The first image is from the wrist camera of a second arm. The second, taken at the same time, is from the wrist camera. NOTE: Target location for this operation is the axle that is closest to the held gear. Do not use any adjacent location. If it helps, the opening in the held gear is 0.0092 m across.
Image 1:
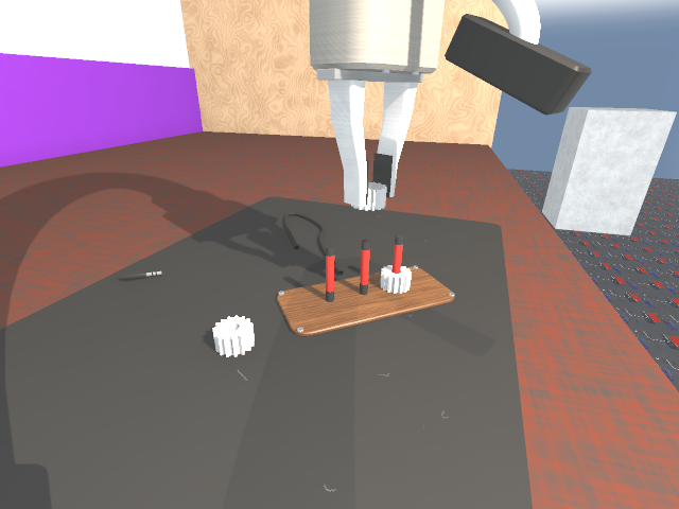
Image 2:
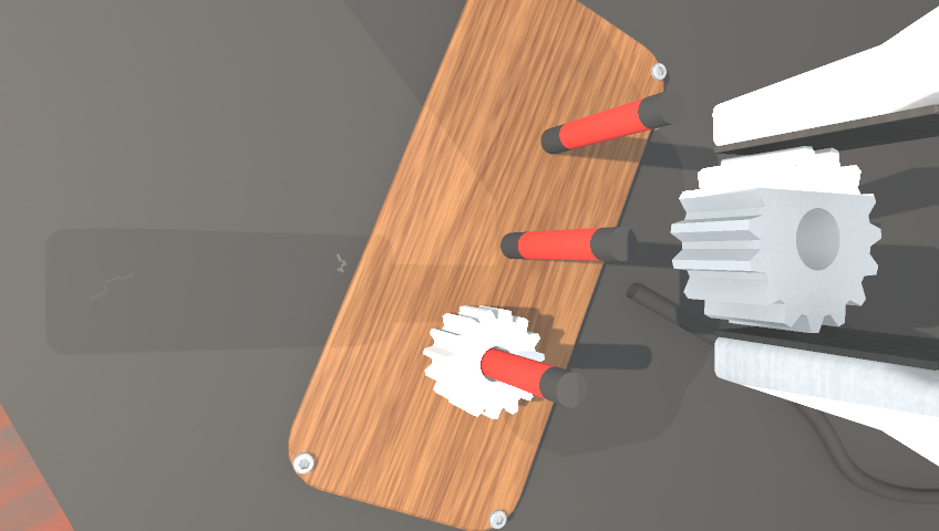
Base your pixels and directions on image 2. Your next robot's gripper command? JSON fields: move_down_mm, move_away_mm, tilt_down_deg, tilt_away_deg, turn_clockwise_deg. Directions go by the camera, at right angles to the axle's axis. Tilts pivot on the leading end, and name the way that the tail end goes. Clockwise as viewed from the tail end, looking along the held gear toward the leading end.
{"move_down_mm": 0.2, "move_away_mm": 0.6, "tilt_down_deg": 0, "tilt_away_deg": 0, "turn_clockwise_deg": 0}
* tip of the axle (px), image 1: (366, 241)
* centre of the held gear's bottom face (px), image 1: (368, 205)
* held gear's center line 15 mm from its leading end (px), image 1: (369, 187)
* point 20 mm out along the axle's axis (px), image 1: (367, 218)
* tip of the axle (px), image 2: (623, 243)
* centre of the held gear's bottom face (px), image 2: (735, 240)
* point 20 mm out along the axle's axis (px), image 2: (689, 242)
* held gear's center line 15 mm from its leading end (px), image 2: (812, 239)
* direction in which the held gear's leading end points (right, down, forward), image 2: [-0.40, -0.02, 0.91]
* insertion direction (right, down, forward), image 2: [-0.41, -0.02, 0.91]
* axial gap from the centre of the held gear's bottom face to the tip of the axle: 32 mm
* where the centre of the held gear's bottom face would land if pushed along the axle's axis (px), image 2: (621, 243)
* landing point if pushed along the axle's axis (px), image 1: (366, 241)
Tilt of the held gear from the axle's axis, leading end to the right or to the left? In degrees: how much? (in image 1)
0 deg
